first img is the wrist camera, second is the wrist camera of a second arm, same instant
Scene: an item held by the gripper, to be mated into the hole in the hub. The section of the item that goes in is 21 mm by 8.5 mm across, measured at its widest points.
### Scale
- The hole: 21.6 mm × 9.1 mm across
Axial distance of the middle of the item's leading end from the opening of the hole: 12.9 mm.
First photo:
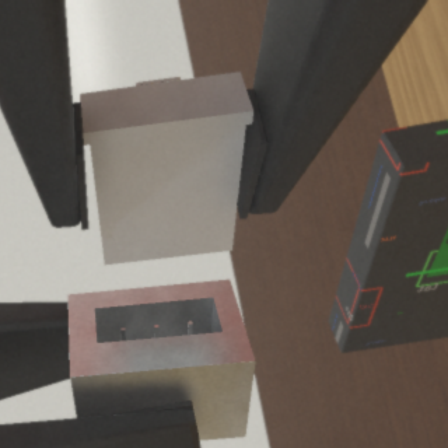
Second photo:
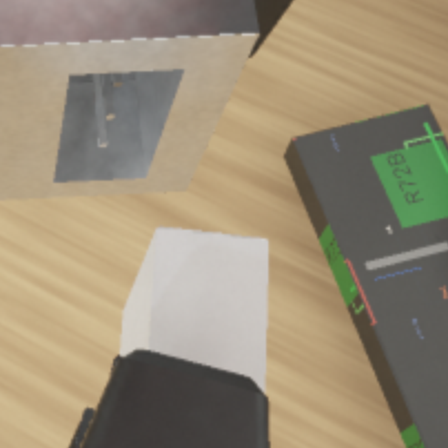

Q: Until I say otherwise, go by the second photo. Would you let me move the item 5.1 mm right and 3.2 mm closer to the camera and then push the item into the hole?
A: No. That move goes the wrong way. Tilt the item's tail end 10° right and 3° farther from the camera, pivoting on its leading end. Move the item 5.1 mm left and 3.2 mm closer to the camera. Then push it straight in.
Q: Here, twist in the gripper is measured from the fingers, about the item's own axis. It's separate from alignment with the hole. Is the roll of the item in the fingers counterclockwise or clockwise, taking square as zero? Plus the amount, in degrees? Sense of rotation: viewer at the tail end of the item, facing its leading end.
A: 1° counterclockwise
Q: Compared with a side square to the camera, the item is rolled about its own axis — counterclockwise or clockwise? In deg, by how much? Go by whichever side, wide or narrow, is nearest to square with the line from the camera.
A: 9° clockwise
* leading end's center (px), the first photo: [164, 240]
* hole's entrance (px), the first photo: [156, 319]
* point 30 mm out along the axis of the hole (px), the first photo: [153, 168]
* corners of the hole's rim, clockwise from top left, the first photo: [94, 308], [213, 297], [222, 332], [97, 343]
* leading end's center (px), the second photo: [188, 276]
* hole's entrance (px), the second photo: [111, 132]
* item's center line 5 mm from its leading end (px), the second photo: [184, 332]
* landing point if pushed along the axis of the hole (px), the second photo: [170, 139]
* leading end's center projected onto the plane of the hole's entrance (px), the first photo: [165, 298]
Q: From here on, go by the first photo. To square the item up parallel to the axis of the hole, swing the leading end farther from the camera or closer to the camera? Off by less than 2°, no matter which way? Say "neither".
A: closer
